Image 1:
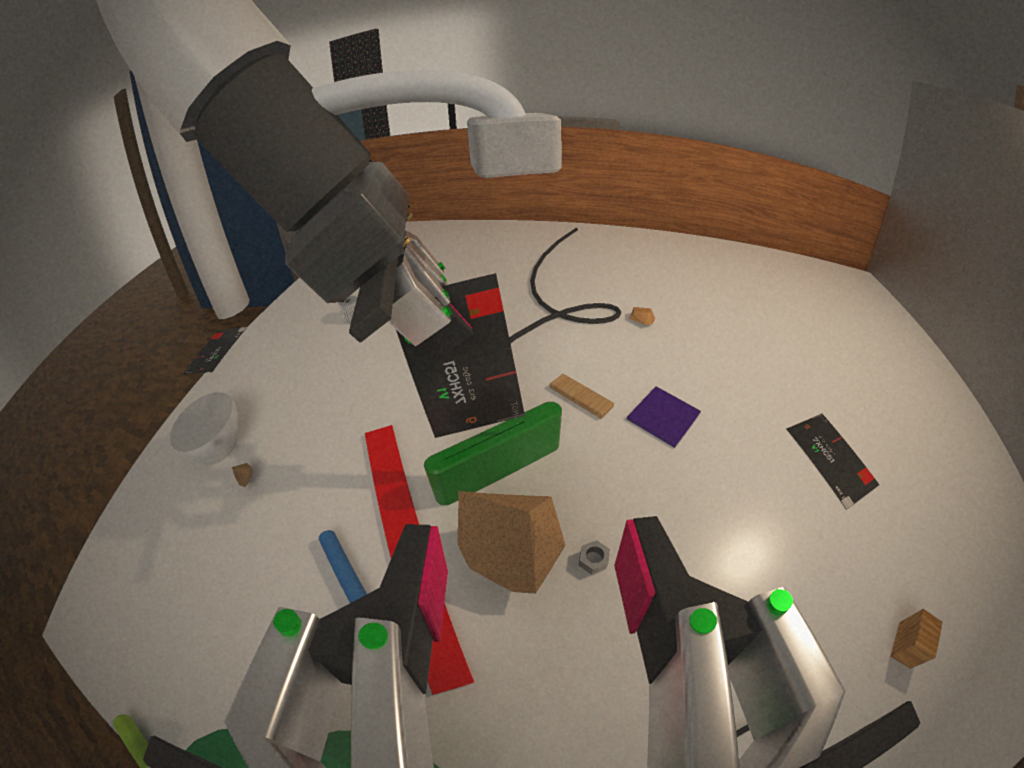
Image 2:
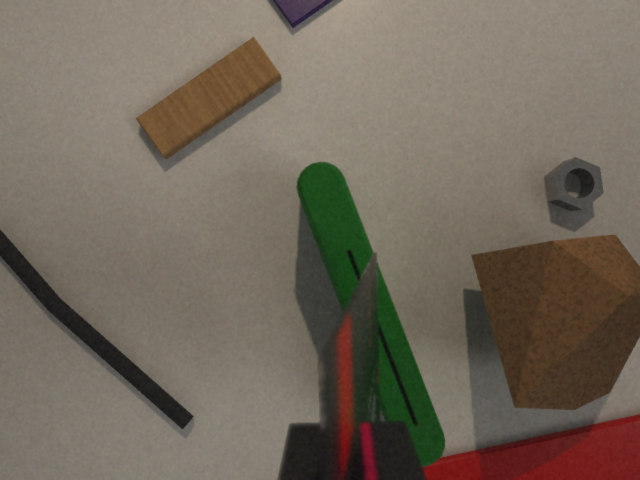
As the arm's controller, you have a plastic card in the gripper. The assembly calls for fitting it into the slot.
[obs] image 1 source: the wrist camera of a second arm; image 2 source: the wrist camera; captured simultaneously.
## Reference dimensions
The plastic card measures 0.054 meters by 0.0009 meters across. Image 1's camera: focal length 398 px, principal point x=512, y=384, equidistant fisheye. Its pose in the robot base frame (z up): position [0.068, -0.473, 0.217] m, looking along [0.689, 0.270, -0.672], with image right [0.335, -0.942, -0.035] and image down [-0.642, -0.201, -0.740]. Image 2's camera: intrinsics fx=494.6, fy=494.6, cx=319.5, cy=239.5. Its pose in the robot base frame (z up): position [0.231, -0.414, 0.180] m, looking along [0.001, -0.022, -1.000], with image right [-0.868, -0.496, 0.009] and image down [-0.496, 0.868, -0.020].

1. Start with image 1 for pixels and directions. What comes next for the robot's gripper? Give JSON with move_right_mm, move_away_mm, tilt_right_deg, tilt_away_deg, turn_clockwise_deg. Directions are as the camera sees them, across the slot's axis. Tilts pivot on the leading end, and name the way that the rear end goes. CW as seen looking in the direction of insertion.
{"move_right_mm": 2.1, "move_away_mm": -2.6, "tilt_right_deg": 7, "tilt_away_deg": -10, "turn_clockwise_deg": -20}
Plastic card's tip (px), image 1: x=479, y=427
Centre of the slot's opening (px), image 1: x=485, y=439
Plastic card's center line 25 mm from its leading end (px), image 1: x=469, y=391
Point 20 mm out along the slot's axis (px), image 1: x=482, y=416
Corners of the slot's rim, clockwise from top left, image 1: x=445, y=457, x=522, y=421, x=523, y=422, x=446, y=459
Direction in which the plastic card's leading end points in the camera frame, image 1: [0.18, 0.82, 0.54]
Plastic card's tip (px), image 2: x=377, y=351
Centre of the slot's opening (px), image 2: x=382, y=338
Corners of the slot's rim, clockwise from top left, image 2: x=347, y=254, x=351, y=253, x=417, y=421, x=413, y=423
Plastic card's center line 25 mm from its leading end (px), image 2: x=371, y=387
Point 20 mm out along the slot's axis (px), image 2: x=393, y=352
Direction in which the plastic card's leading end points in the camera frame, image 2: [0.17, -0.09, 0.98]
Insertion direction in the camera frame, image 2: [-0.01, 0.02, 1.00]
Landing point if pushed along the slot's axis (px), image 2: x=373, y=345
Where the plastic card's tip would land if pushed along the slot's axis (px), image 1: x=481, y=437

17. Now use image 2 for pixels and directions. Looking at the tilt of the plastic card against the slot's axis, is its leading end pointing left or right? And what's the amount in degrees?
10 degrees right
